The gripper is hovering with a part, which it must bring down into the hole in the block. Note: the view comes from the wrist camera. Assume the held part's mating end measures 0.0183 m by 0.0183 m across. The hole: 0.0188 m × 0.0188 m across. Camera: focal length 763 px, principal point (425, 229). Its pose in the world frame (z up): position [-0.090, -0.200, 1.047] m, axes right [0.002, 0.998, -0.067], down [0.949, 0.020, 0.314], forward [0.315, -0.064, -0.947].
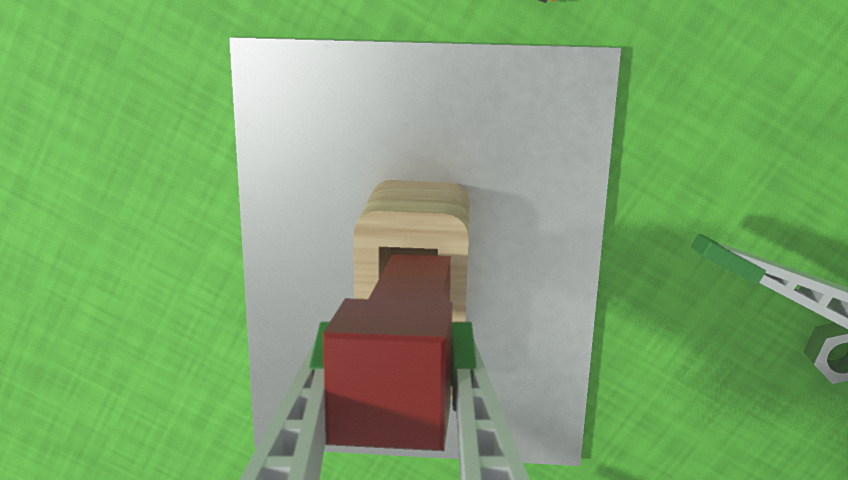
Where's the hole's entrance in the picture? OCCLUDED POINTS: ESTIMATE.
(407, 275)
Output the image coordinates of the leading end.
(421, 282)
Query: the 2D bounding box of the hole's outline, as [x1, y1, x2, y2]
[378, 246, 438, 303]
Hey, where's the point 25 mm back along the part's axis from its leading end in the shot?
(413, 307)
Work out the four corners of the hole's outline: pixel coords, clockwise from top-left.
(378, 246), (438, 248), (436, 303), (378, 301)
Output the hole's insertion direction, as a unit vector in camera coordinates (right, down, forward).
[0.07, -0.31, 0.95]
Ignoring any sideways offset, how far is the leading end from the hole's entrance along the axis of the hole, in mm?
3 mm
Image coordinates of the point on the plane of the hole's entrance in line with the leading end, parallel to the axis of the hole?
(422, 279)
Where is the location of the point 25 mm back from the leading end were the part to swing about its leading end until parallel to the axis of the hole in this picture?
(415, 316)
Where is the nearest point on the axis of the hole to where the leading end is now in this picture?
(407, 278)
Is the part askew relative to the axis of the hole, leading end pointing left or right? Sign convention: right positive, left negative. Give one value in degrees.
2
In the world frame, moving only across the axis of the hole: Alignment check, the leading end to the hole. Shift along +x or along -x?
-x
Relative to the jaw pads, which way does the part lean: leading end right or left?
Right
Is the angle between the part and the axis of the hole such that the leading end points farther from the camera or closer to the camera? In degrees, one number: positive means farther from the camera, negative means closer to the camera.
6
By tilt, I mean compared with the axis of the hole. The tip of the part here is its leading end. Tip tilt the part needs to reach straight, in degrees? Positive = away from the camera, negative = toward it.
-6°
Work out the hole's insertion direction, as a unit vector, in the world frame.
[0.00, 0.00, -1.00]
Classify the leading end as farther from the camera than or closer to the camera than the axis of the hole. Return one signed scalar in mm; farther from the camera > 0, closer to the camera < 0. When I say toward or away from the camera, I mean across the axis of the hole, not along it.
0
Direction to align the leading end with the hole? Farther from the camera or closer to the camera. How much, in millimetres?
0 mm
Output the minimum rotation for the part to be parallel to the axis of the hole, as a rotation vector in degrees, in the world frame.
[-1, 6, 0]
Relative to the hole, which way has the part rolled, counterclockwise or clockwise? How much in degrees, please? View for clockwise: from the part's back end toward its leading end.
1° counterclockwise
